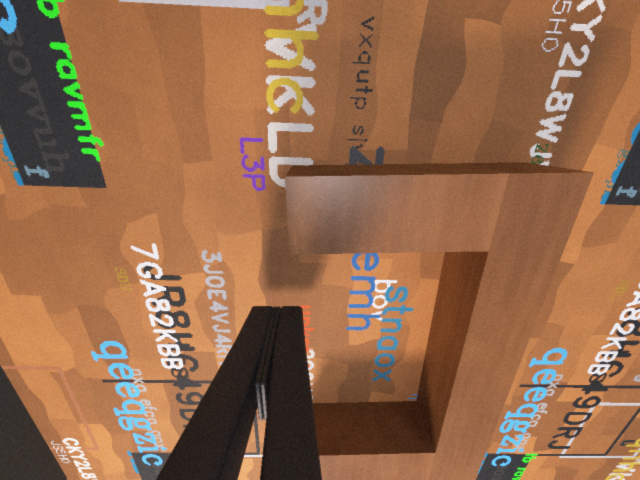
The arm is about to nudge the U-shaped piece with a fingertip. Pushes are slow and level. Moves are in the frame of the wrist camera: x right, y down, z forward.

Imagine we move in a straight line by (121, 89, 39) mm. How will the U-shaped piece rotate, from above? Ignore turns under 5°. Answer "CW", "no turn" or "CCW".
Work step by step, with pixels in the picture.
The push goes from (277, 321) to (487, 447).
In the picture, it goes mostly right.
The center of mass is at (425, 347).
The push's line passes below the center of mass.
Pushing right, below the center of mass, turns it counterclockwise.
Answer: CCW
